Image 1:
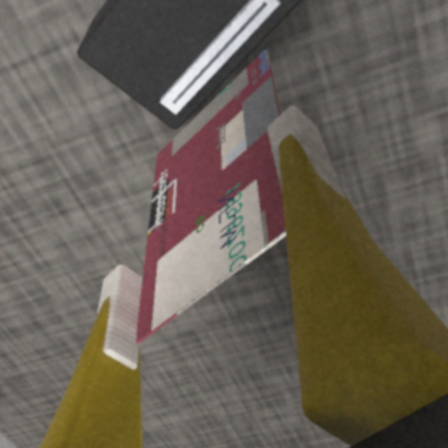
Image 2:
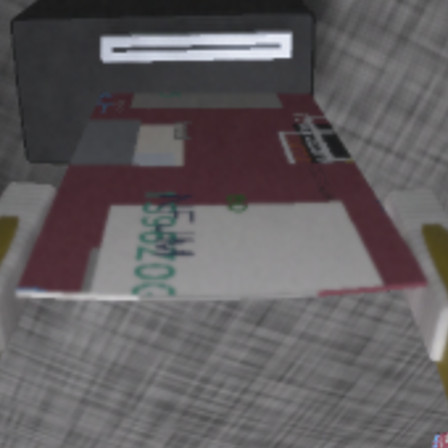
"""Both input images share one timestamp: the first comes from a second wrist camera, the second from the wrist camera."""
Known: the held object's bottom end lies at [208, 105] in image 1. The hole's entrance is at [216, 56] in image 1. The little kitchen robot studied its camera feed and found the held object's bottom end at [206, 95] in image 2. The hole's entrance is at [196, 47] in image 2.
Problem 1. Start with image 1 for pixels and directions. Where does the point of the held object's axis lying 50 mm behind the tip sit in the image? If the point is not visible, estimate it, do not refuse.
[209, 194]

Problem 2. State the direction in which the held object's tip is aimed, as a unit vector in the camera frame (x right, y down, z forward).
[0.01, -0.64, 0.76]

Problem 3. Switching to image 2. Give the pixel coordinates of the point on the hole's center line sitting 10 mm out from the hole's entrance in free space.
[196, 56]

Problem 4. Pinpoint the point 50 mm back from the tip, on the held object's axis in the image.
[214, 178]

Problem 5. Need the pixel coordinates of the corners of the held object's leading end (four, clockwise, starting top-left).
[106, 93], [305, 93], [304, 96], [106, 96]

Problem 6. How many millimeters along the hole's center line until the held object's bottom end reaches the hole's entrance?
41.6 mm

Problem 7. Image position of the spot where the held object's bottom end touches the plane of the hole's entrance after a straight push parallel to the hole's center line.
[204, 52]

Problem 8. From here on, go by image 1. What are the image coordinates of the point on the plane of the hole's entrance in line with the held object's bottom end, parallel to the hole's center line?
[209, 58]

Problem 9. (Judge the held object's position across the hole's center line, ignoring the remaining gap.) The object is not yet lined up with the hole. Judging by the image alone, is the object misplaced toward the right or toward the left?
Toward the left

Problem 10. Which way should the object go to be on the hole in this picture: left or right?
right

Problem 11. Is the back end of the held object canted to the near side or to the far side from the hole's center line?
Far side

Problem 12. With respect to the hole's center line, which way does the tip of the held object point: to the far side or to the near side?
Near side

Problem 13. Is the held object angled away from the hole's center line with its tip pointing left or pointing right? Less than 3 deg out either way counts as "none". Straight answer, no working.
none

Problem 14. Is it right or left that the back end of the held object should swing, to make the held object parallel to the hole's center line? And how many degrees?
Left, 1 deg

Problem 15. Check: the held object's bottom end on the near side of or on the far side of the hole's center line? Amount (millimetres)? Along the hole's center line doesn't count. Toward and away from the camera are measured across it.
Far side, 0.9 mm

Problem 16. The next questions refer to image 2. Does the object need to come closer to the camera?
Yes.

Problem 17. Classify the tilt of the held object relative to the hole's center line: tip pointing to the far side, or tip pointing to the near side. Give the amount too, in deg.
Far side, 2 deg
